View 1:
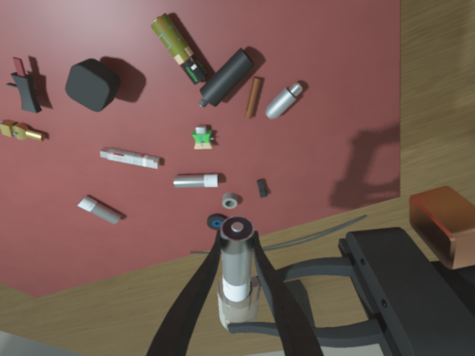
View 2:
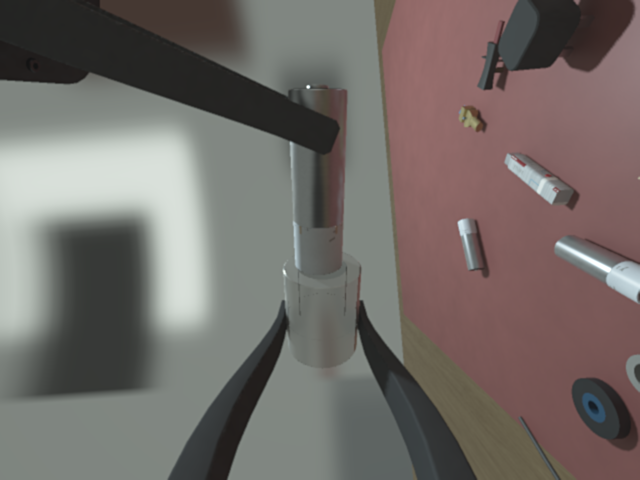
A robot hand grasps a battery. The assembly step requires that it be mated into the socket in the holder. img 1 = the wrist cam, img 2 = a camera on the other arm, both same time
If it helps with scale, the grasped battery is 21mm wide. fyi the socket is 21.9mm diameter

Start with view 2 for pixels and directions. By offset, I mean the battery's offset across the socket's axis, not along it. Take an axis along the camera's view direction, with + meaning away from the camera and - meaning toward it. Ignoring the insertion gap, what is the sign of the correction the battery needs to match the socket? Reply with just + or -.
-

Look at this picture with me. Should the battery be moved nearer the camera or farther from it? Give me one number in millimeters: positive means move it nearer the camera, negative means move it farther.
+1.9 mm

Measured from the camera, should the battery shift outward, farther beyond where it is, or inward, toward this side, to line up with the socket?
Inward

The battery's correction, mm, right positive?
1.6 mm
